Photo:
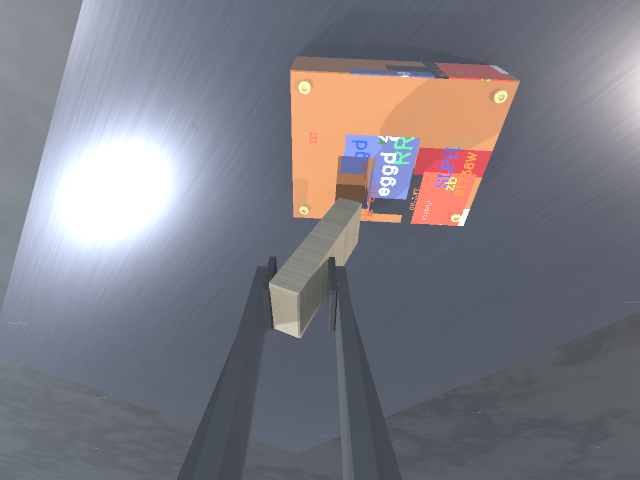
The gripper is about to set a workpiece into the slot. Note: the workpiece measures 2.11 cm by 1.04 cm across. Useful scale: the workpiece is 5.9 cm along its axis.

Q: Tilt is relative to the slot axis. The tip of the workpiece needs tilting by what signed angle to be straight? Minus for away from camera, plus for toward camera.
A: +6°

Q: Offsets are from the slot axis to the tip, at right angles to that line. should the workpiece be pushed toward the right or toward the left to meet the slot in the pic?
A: toward the right

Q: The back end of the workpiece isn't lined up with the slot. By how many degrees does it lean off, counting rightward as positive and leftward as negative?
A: -21°

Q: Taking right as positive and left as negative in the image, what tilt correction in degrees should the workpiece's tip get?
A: -21°

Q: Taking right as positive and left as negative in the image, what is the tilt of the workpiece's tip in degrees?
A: 21°

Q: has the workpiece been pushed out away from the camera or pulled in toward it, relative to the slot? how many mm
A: pushed out away from the camera, 10.9 mm

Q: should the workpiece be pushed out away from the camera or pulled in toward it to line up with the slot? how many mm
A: pulled in toward the camera, 10.9 mm

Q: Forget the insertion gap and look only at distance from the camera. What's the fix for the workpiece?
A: Move it toward the camera.
